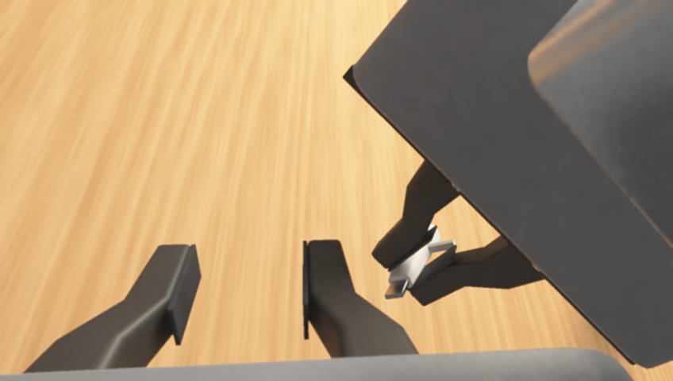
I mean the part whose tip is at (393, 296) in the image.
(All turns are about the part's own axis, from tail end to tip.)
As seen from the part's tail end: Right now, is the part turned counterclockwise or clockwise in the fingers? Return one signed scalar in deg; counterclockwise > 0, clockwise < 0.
24
